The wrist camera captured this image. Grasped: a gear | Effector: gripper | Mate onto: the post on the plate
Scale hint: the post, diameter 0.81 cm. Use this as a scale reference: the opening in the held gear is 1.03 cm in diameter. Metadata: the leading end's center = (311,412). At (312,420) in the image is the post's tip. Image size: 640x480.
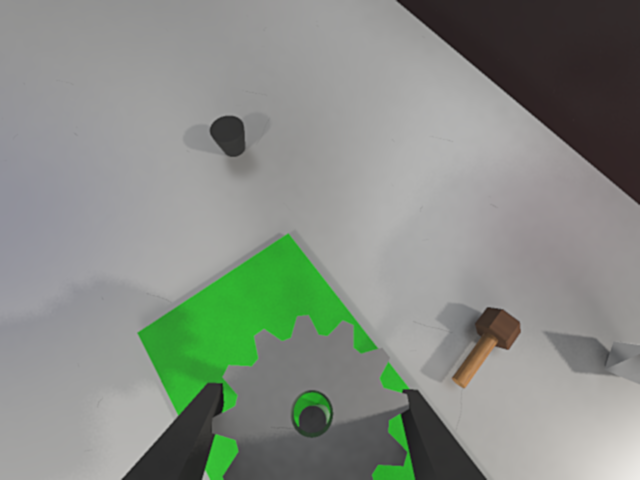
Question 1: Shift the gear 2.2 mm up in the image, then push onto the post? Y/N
No. That move goes the wrong way. Swing the gear's tail end 3° left, pivoting on its leading end. Shift the gear 2.2 mm down in the image. Then push it straight on.
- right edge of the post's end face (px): (326,420)
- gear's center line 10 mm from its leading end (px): (311,412)
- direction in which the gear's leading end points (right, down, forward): [-0.02, 0.43, 0.90]
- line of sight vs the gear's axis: 1°

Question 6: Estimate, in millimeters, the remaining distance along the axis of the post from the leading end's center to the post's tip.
Hard to tell when looking along the axis: roughly 0 to 11 mm. A look from the side would help.
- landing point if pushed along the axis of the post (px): (312,412)
